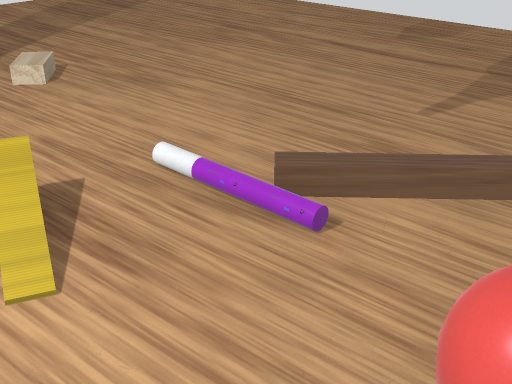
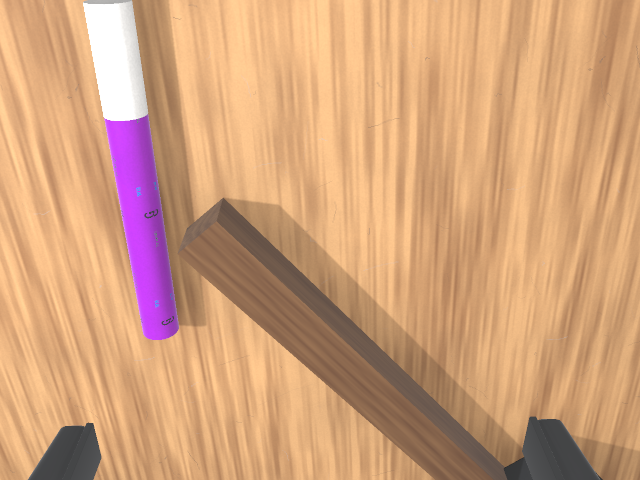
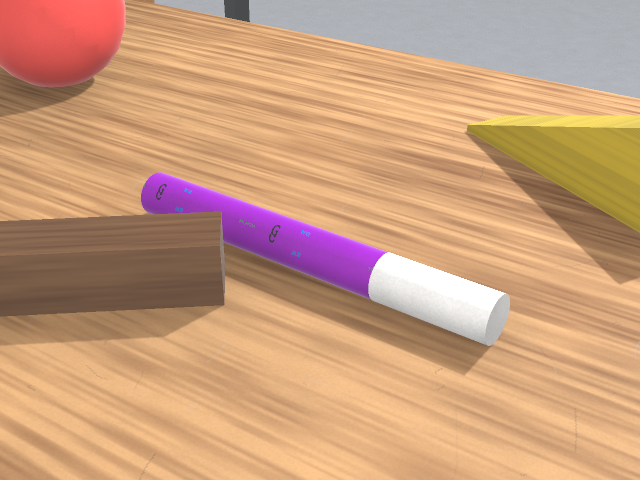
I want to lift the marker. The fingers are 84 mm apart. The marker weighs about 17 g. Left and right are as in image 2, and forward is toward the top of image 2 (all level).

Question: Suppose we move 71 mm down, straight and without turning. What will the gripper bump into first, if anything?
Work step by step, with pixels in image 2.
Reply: Path of the gripper's tip: [312, 436] to [310, 255]
Height above the table: 147 mm to 76 mm
Nothing is in the way.
Answer: Nothing
